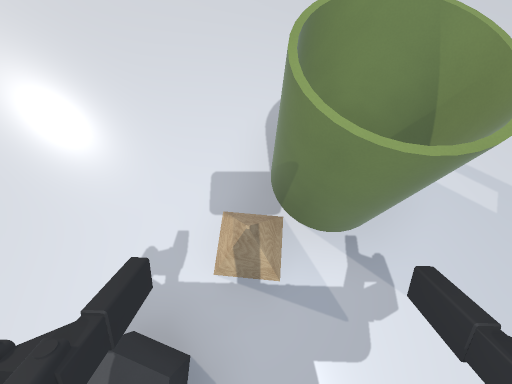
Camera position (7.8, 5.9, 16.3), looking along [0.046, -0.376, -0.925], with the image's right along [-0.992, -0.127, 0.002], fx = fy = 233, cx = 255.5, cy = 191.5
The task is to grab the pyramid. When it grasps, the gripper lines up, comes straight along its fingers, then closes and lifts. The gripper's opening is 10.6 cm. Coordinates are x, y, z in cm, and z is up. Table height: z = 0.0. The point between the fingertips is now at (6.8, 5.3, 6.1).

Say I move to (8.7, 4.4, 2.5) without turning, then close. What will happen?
It slips out of the fingers as they lift.

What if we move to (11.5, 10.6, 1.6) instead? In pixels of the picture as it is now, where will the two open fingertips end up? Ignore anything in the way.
(69, 371) and (275, 379)

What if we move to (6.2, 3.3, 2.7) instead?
(196, 240) and (380, 246)
